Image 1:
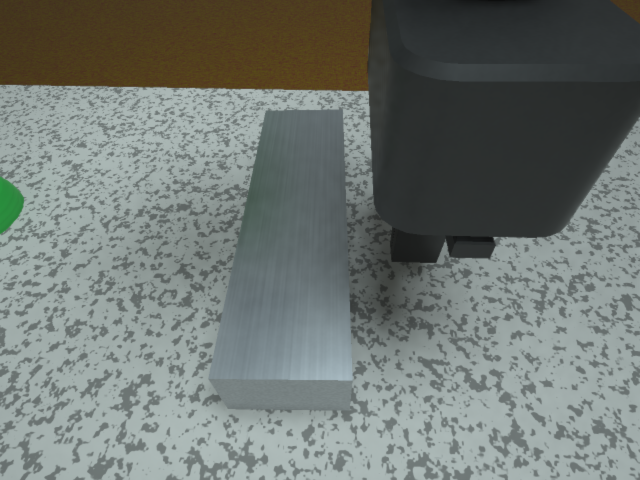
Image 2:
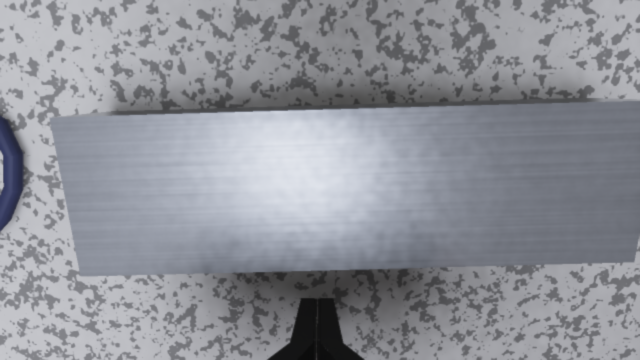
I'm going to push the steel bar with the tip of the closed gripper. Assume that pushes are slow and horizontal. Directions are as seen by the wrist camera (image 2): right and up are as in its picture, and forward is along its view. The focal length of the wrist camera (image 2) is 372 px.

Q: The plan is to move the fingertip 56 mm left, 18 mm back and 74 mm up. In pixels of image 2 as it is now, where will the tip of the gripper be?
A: (125, 95)

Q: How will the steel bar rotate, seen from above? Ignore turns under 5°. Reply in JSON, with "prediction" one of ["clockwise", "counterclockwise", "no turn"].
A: {"prediction": "clockwise"}
